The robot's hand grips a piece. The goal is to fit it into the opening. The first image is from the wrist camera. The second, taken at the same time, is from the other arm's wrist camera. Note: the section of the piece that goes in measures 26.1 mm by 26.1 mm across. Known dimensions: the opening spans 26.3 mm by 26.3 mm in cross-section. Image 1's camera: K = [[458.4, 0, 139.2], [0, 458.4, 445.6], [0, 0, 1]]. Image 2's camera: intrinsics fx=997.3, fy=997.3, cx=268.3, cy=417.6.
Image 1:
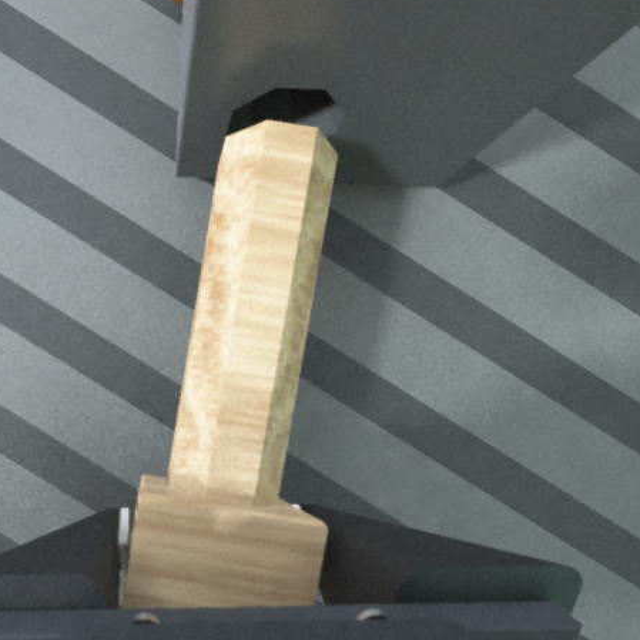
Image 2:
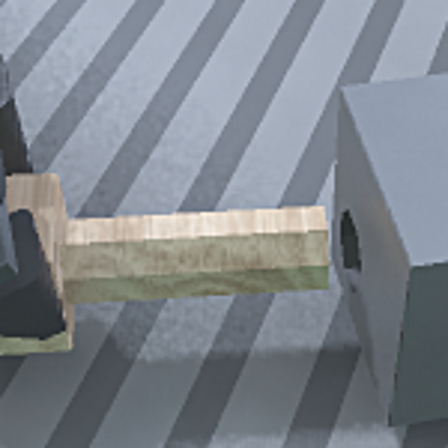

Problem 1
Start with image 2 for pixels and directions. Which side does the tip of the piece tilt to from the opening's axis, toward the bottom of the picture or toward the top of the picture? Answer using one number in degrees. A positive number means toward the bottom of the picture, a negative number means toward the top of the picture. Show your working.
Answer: Tip at (323, 248)
50 mm back along its center line: (168, 257)
If it were straight, that would be at (170, 270)
The difference has a component of 14.0 px toward the top of the picture
At about 3.18 px/mm, that's 14.0 / 3.18 = 4.4 mm
Its rear end leans asin(4.4 / 50) = 5° that way, so its tip points toward the bottom of the picture
Answer: 5
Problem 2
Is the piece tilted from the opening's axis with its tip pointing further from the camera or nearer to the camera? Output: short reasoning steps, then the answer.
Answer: If it were straight, the piece would be seen about 79° from end-on
It's seen about 84° from end-on
Its rear end leans 84 - 79 = 5° further from the camera, so its tip points nearer to the camera
Answer: nearer
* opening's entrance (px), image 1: (282, 127)
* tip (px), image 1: (275, 159)
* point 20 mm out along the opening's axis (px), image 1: (277, 211)
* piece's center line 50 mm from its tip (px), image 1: (240, 364)
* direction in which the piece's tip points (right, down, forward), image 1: [0.16, -0.99, -0.04]
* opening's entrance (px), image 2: (350, 251)
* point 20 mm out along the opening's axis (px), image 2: (290, 260)
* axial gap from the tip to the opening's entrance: 8.5 mm
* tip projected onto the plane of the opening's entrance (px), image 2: (349, 244)
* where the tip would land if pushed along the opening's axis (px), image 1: (277, 123)
